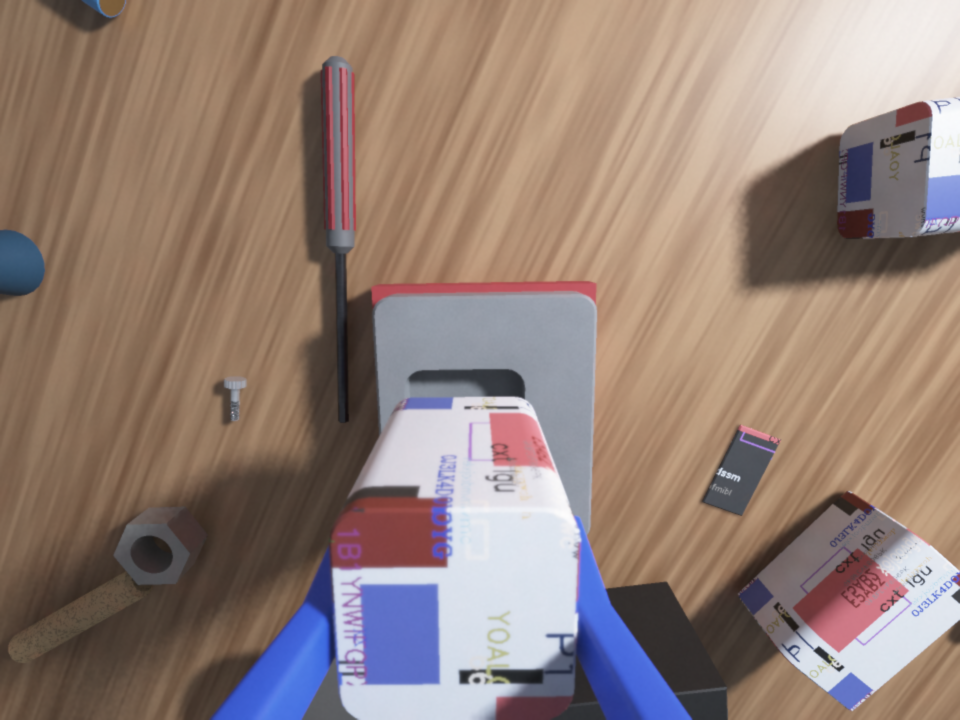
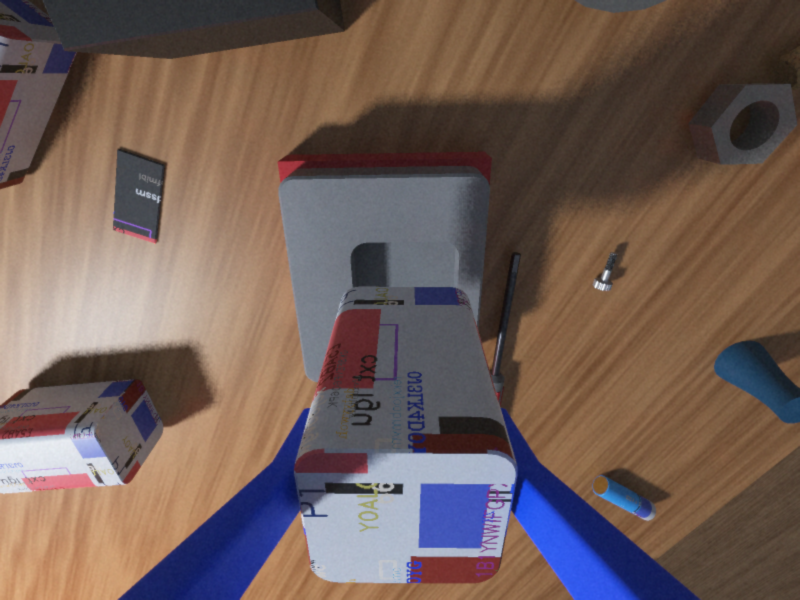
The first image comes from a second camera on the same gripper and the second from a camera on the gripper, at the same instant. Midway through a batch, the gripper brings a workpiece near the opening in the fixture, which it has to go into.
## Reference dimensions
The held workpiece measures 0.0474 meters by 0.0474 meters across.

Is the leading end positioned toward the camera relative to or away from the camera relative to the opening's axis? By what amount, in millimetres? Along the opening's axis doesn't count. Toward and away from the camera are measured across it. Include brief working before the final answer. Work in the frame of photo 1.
Photo 1: leading end at [463, 464], opening at [465, 427]
Photo 2: leading end at [404, 341], opening at [405, 291]
Let g be the gap along the axis, d the offset away from photo 1's camera, and s the offset to the right in photo 1
s ≈ 0.4 mm
In photo 1 it looks 12.4 mm out along the axis: 0.33 g + 0.94 d = 12.4
In photo 2 it looks 19.2 mm out along the axis: 0.45 g - 0.89 d - 0.1 s = 19.2
Solving: g = 40.6 mm, d = -1.1 mm
=> toward, 1.1 mm
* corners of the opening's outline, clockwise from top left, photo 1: [403, 370], [525, 368], [525, 481], [408, 483]
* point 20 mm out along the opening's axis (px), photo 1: [464, 445]
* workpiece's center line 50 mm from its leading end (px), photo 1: [459, 546]
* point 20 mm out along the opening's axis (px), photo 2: [405, 312]
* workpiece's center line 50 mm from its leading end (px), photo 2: [405, 438]
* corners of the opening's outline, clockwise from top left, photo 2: [349, 242], [460, 241], [455, 335], [356, 336]
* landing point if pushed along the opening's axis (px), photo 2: [404, 293]
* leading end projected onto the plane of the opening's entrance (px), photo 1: [466, 425]

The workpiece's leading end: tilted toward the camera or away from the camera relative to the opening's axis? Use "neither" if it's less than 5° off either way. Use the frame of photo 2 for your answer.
neither
